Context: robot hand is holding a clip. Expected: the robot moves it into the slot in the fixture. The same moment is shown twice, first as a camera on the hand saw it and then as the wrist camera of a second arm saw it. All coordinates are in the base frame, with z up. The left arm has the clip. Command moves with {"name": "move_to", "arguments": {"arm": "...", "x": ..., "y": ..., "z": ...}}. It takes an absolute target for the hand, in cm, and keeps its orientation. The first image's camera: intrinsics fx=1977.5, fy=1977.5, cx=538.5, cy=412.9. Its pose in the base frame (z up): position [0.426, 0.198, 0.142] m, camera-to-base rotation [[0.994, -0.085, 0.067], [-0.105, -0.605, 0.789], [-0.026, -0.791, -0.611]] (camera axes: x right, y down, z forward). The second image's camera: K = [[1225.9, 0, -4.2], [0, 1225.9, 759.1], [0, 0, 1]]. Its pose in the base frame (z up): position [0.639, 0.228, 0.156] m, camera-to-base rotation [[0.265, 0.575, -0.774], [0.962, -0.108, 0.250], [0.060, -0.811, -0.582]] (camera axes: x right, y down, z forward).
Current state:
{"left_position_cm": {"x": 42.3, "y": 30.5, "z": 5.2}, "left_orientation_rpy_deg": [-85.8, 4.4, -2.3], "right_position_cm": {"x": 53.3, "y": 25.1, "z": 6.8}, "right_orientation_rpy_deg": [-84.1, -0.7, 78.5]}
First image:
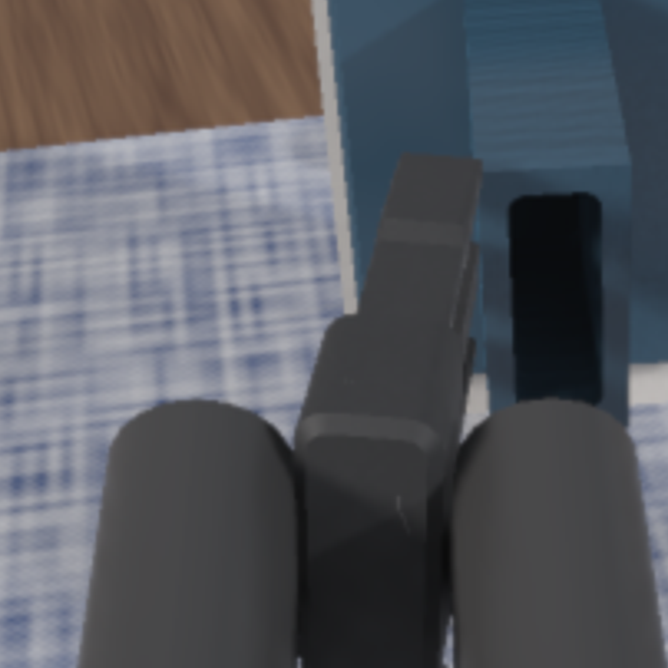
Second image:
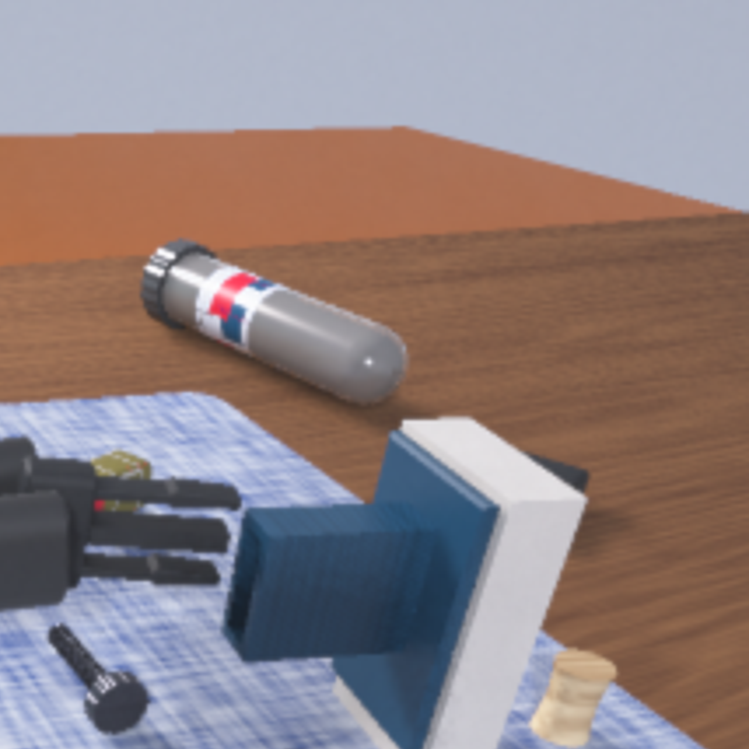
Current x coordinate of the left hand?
42.3

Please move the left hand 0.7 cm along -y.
{"name": "move_to", "arguments": {"arm": "left", "x": 42.3, "y": 29.8, "z": 5.2}}
